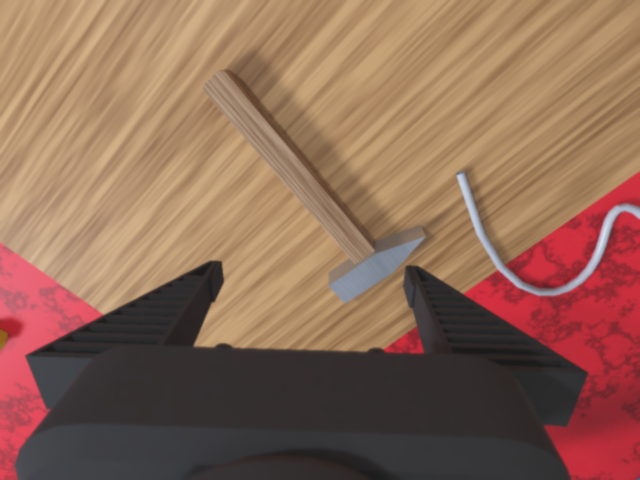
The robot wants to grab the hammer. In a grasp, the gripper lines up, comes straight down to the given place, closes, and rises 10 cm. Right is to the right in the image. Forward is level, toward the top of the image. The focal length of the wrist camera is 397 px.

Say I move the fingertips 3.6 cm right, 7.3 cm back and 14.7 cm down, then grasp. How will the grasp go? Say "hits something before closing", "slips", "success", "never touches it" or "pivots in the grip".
success

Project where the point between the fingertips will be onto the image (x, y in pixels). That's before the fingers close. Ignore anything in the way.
(367, 260)

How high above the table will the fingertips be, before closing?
0.7 cm

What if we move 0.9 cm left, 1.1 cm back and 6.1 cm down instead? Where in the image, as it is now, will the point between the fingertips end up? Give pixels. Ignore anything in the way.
(302, 233)

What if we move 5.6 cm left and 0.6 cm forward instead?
(166, 258)

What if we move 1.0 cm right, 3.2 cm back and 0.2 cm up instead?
(336, 344)

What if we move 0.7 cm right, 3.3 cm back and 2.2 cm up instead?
(328, 379)

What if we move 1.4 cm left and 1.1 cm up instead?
(272, 288)

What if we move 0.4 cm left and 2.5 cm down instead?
(305, 245)

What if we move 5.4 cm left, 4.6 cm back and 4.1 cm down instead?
(216, 307)

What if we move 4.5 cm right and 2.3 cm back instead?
(422, 323)
